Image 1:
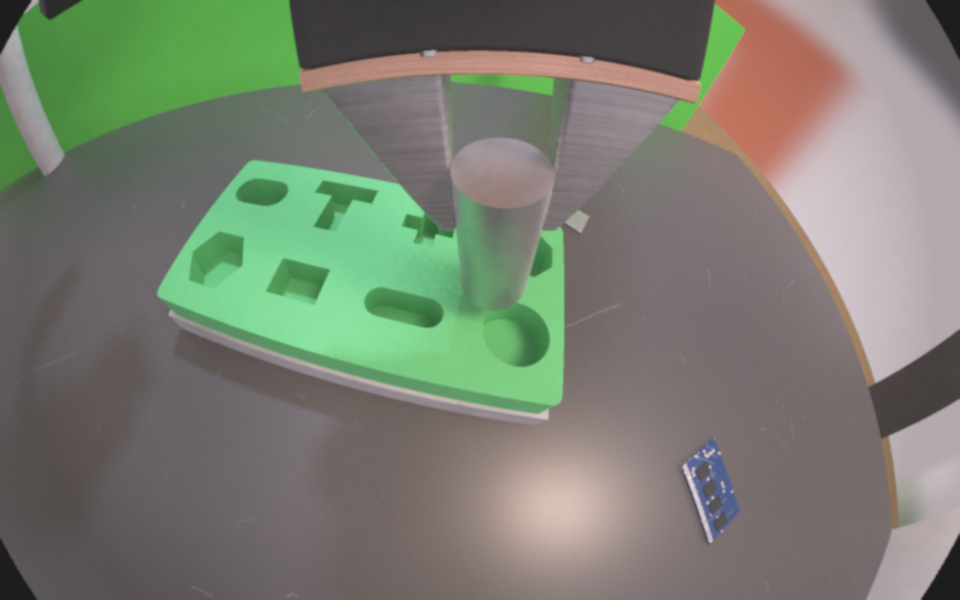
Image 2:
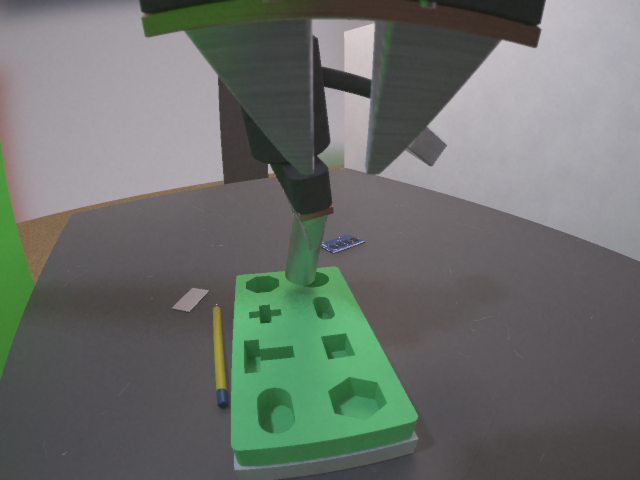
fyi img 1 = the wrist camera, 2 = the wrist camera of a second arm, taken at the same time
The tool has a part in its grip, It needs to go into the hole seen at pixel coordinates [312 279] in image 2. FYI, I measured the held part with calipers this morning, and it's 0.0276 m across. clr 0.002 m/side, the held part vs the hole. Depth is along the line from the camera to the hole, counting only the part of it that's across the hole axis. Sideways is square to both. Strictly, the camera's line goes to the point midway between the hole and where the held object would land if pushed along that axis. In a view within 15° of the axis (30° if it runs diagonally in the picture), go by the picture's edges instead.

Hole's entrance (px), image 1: (517, 333)
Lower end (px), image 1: (493, 280)
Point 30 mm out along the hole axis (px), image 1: (542, 299)
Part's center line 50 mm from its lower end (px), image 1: (500, 202)
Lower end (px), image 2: (299, 275)
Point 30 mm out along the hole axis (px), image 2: (312, 251)
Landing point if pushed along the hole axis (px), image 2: (300, 289)
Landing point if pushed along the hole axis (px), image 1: (485, 297)
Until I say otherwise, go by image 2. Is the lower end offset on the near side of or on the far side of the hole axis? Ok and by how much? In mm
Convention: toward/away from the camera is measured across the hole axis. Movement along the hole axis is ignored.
Near side, 18 mm
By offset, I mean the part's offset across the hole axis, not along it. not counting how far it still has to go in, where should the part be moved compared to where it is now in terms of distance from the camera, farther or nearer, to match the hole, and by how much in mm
farther, 18 mm
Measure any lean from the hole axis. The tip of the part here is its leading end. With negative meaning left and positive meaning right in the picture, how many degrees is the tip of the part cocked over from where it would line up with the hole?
-10°
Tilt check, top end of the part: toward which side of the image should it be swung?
Left
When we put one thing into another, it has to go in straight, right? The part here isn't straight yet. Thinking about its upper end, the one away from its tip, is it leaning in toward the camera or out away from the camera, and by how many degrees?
In toward the camera, 10 degrees.
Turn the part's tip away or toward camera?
toward
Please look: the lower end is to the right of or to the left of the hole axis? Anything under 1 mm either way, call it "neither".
Left
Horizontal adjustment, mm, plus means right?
12 mm
